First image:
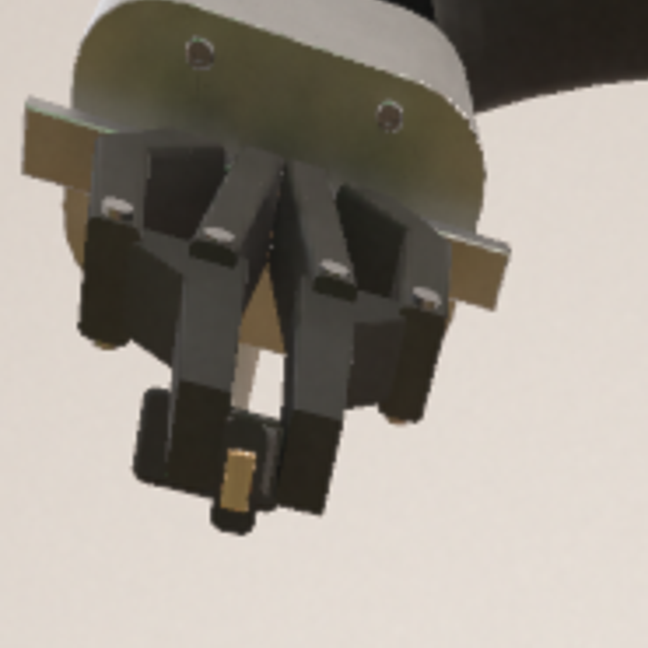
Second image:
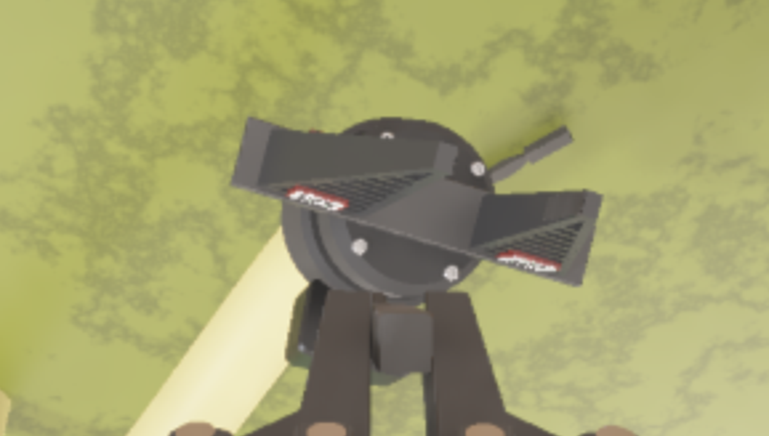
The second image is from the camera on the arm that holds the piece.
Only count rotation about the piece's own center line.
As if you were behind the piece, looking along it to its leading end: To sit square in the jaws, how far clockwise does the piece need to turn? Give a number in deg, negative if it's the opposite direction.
0
